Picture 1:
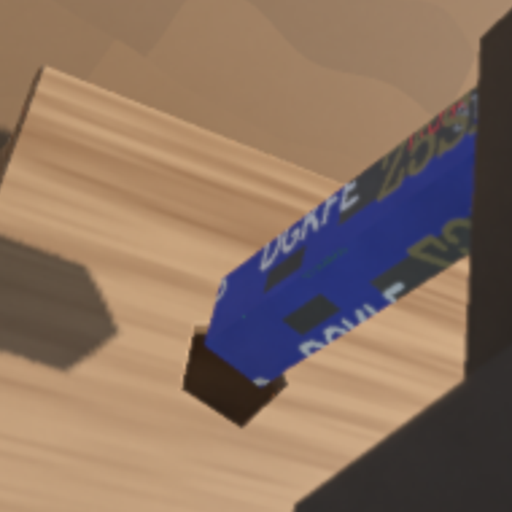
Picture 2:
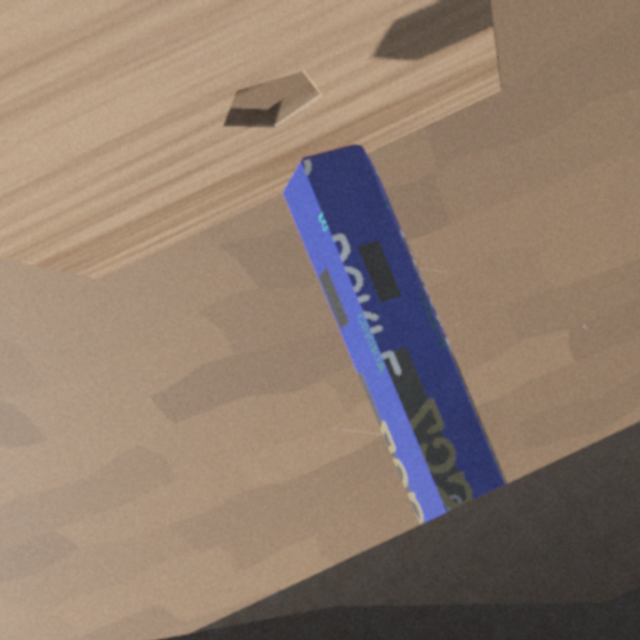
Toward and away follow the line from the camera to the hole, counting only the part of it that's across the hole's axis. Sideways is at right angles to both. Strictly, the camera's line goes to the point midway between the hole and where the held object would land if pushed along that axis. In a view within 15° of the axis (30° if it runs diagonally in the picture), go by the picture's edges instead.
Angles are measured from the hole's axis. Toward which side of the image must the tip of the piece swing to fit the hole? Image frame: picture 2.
Left

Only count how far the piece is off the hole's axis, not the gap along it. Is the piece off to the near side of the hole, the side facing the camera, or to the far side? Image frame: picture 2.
near

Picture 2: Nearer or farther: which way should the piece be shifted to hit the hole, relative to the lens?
Farther

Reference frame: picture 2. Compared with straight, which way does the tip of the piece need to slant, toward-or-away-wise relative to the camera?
Toward the camera

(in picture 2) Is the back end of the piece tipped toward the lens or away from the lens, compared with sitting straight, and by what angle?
Toward the lens, 4°

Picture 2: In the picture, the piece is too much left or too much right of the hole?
Too much right
